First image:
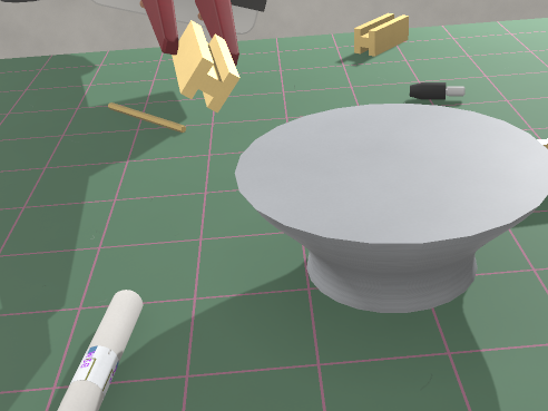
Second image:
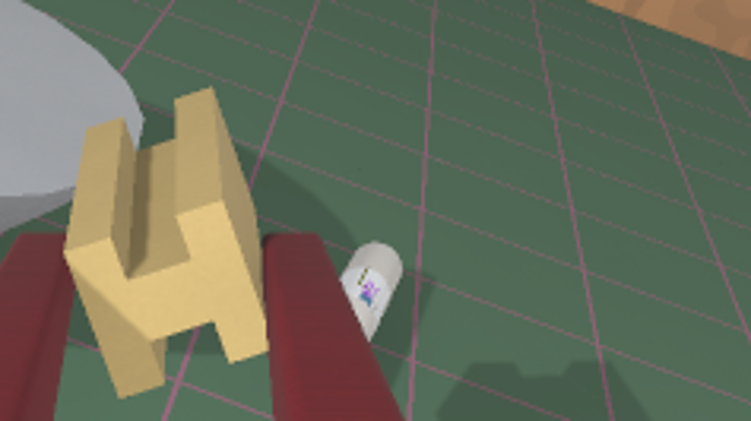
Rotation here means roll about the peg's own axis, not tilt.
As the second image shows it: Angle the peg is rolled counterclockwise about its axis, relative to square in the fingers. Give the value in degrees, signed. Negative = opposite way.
19
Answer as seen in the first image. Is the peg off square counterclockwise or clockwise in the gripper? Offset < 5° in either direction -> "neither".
Clockwise
